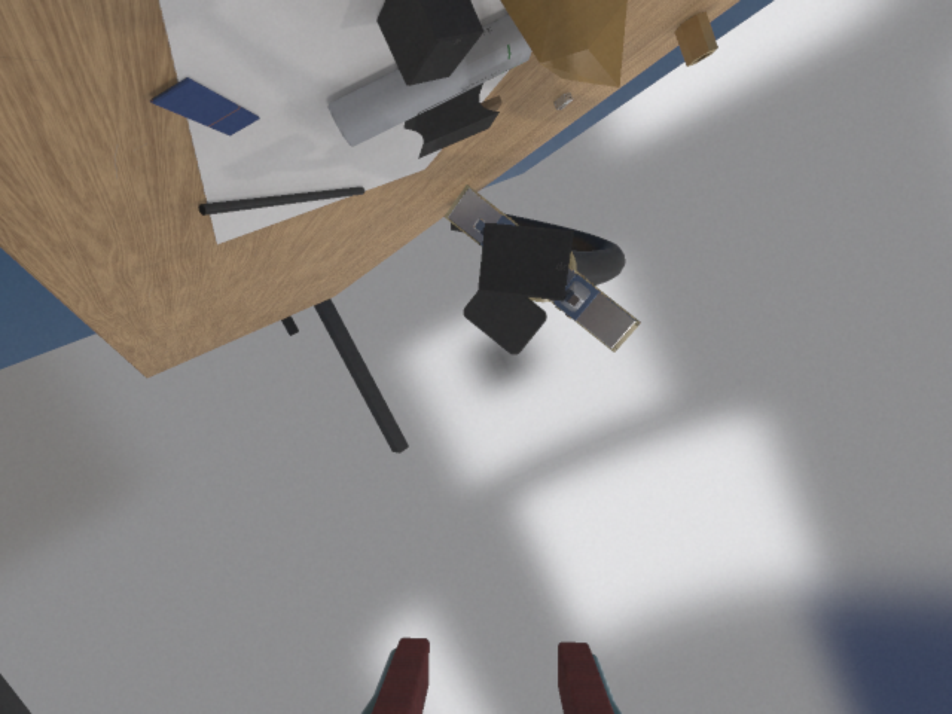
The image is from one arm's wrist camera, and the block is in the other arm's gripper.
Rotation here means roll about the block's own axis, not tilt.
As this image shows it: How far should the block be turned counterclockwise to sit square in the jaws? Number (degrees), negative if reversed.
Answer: -32

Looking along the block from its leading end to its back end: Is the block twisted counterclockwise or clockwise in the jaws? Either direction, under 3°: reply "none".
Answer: Counterclockwise

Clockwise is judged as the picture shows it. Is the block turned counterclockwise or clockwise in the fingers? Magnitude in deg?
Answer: Counterclockwise, 32°
